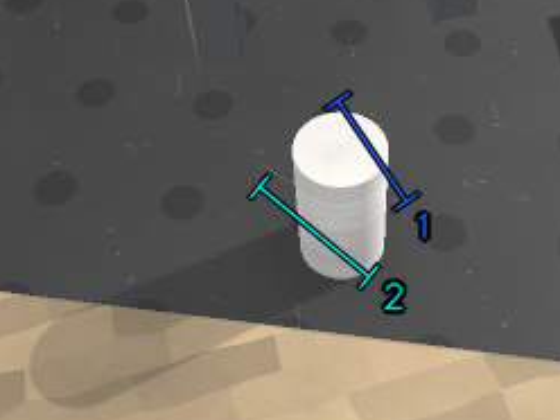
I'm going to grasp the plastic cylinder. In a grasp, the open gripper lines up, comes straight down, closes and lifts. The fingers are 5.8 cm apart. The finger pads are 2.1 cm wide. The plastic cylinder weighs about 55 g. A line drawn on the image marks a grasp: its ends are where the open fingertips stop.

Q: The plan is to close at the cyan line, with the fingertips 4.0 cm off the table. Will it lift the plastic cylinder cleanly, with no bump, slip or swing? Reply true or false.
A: false
